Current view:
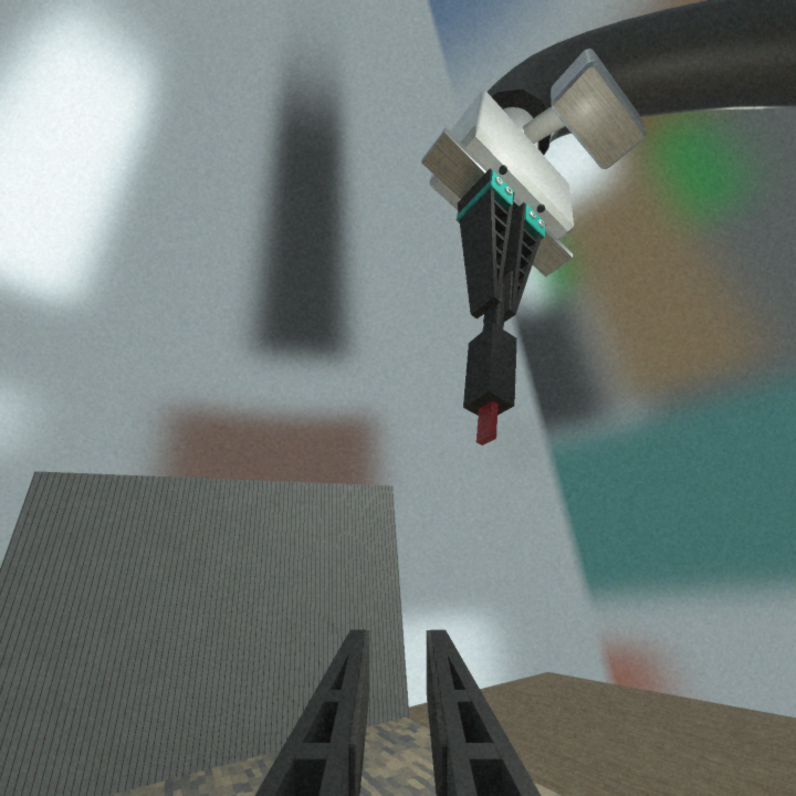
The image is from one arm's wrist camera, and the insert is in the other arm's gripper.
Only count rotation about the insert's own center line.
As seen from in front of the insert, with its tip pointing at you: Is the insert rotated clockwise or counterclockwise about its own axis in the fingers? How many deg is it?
Counterclockwise, 5 degrees

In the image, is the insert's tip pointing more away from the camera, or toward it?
Toward
